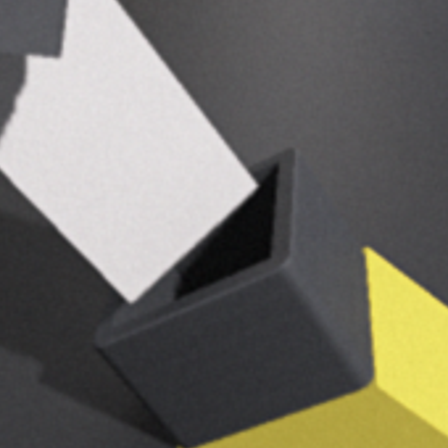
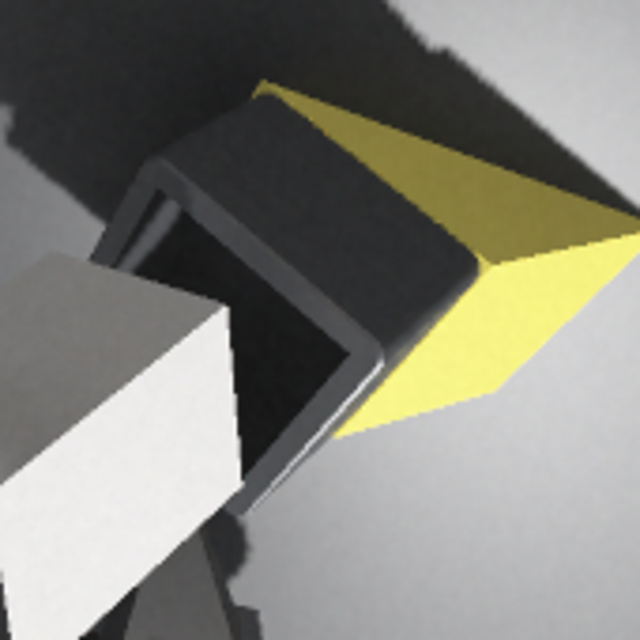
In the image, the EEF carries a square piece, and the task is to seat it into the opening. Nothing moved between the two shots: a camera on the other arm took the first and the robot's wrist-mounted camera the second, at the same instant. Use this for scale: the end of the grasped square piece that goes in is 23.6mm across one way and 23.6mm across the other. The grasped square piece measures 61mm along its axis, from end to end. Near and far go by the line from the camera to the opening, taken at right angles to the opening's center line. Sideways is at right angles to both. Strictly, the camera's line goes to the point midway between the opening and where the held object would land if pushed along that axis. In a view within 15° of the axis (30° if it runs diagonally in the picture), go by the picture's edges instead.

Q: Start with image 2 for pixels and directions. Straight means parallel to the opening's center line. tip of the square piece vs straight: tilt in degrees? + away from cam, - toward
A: -8°
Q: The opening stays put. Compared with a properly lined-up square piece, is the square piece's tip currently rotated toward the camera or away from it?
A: The tip is rotated 8° toward the camera.
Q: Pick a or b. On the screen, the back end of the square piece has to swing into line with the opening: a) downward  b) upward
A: b
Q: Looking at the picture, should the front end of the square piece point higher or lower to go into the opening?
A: lower
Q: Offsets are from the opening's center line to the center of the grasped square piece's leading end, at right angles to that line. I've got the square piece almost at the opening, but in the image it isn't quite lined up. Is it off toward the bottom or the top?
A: top
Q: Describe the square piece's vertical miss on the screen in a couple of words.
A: Too far up
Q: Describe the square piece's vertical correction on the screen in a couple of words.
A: Move it down
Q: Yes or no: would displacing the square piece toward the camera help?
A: Yes
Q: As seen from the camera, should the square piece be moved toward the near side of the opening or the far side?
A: near
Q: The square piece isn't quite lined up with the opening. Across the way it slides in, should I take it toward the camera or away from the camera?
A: toward
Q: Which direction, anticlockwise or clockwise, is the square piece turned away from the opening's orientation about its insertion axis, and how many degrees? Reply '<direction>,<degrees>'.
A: anticlockwise,32
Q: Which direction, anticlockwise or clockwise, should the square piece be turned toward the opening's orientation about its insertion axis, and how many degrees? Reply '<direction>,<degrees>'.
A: clockwise,32
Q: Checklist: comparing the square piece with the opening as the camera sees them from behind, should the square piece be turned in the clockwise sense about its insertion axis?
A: Yes
